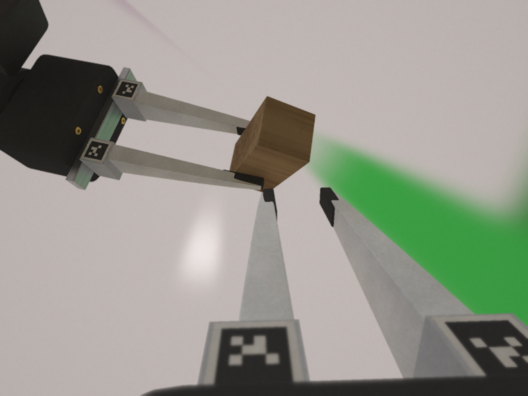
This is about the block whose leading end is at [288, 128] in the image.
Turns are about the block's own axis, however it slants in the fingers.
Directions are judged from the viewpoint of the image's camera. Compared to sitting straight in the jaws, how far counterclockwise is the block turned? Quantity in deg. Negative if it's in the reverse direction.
5

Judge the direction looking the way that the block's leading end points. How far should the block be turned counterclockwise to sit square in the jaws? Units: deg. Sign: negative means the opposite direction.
5
